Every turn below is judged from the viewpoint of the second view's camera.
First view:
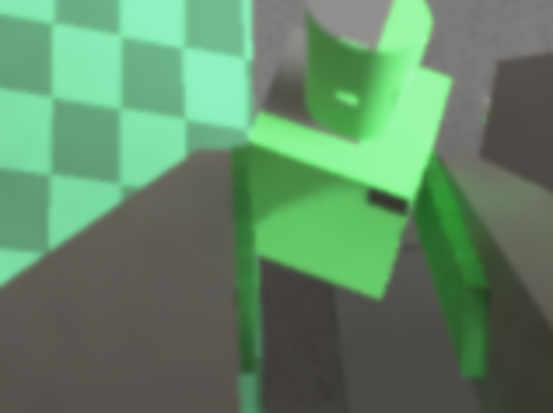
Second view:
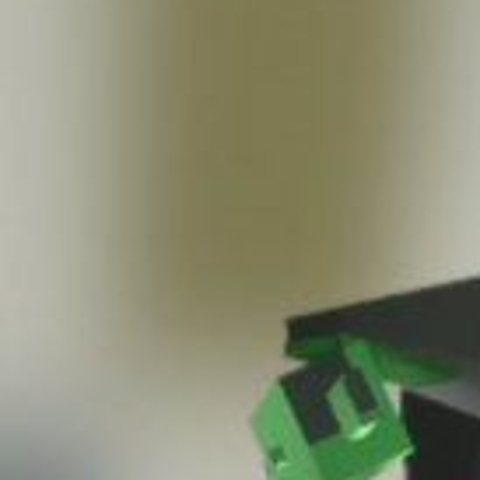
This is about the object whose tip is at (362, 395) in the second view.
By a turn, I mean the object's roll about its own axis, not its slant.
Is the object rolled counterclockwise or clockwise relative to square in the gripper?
Counterclockwise
